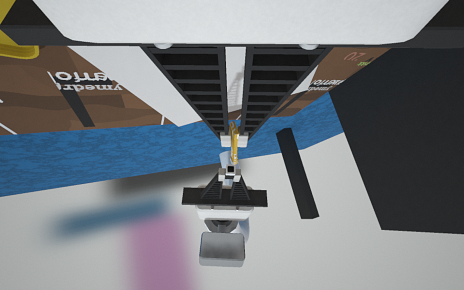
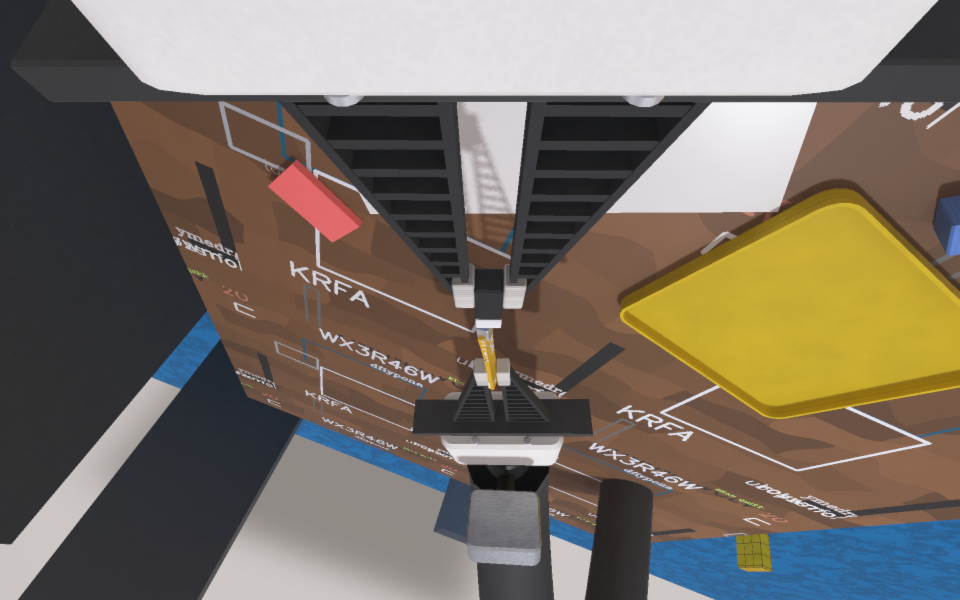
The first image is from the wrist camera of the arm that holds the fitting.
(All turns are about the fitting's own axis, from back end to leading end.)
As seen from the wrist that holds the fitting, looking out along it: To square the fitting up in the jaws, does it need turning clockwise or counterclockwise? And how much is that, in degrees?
Clockwise, 19°

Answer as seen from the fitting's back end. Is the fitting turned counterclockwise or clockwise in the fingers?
Counterclockwise

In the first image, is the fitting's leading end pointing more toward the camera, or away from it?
Away
